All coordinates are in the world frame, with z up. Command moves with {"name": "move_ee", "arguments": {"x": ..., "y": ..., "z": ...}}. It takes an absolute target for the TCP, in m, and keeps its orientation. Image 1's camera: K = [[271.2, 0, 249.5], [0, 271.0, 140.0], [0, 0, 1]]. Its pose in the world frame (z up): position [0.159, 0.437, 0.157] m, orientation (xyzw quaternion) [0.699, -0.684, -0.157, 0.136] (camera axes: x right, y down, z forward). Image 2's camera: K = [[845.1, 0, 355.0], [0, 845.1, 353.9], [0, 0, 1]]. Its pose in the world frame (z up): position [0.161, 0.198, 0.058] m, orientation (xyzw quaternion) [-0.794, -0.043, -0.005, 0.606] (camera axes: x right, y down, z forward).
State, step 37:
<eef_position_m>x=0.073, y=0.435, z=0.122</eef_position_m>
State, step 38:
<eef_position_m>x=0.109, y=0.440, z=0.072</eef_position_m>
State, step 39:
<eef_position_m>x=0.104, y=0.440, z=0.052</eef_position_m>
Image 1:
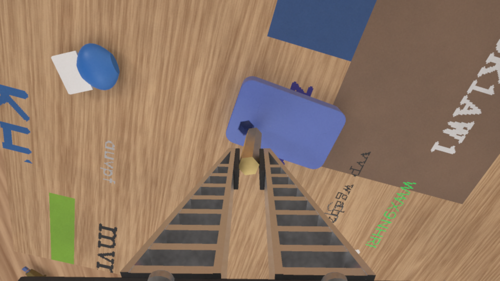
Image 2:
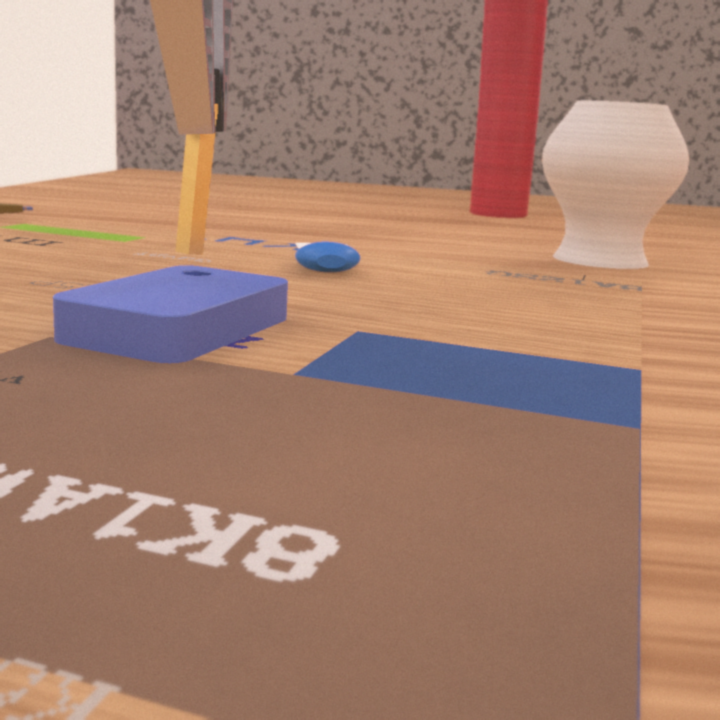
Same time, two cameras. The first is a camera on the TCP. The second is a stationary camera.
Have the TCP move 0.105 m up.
{"name": "move_ee", "arguments": {"x": 0.104, "y": 0.440, "z": 0.157}}

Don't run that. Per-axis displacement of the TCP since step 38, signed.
x=-0.005, y=0.000, z=-0.020
